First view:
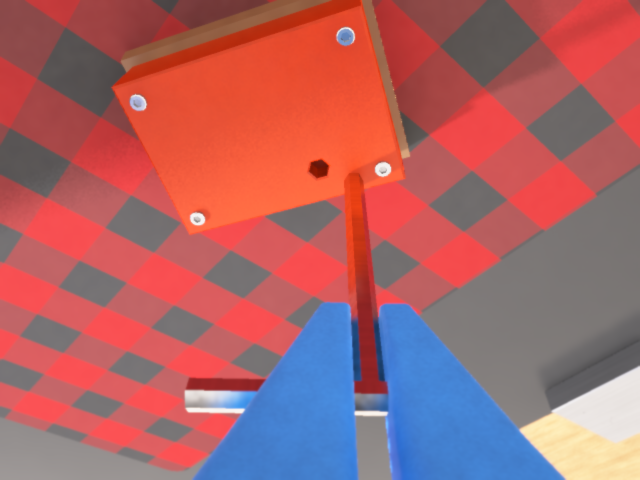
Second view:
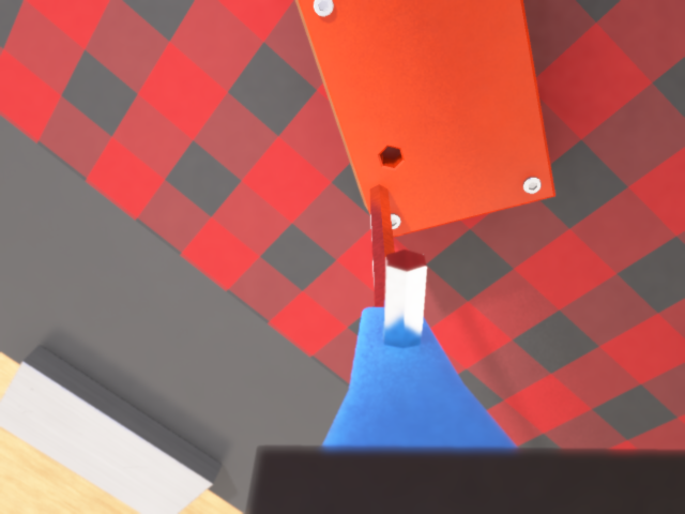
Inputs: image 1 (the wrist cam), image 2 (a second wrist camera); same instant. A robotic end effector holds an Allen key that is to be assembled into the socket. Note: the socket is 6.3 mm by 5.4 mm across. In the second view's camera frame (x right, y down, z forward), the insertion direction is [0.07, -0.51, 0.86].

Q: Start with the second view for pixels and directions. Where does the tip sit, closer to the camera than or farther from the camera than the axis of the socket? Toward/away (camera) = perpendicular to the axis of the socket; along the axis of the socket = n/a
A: farther
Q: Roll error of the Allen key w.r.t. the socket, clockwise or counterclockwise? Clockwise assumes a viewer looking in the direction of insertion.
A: clockwise
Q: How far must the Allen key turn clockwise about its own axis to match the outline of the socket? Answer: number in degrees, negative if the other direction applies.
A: -18
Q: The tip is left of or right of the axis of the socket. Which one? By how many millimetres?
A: left, 3.0 mm
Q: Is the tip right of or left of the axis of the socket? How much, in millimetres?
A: left, 3.0 mm
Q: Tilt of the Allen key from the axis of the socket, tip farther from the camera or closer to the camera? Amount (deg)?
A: closer, 1°
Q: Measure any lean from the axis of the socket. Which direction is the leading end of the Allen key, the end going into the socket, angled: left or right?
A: left
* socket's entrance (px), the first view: (319, 169)
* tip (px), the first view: (353, 180)
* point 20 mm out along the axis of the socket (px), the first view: (316, 205)
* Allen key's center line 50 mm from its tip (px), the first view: (361, 279)
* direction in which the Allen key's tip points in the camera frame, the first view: [0.02, -0.52, 0.85]
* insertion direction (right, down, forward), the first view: [0.03, -0.57, 0.82]
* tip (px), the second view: (378, 193)
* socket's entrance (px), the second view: (391, 158)
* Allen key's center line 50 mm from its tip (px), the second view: (386, 300)
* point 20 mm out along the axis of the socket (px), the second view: (391, 189)
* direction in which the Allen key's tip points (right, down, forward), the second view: [0.02, -0.52, 0.85]
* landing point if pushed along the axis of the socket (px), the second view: (378, 192)
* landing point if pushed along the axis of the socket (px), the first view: (353, 179)
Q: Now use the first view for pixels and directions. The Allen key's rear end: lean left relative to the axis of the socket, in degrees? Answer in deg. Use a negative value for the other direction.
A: -1
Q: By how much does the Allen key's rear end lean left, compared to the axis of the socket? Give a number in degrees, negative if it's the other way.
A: -1
